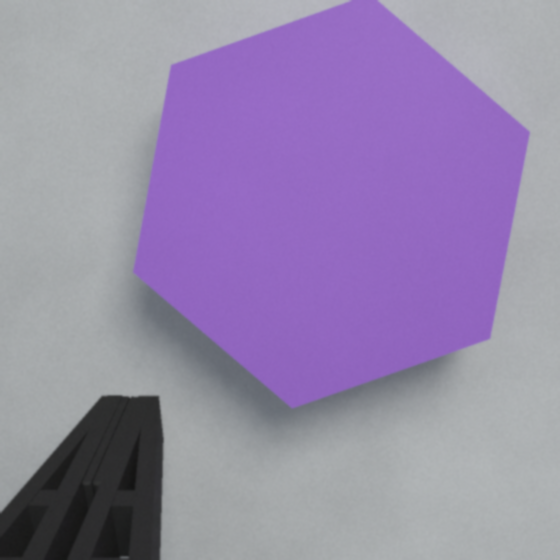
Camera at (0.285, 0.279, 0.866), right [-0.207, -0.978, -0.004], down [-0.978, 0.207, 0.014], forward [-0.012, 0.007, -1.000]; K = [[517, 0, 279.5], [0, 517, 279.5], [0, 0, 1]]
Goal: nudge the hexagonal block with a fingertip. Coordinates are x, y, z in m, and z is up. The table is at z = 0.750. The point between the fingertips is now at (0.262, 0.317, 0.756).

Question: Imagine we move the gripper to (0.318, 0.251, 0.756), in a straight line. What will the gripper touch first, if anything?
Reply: The hexagonal block
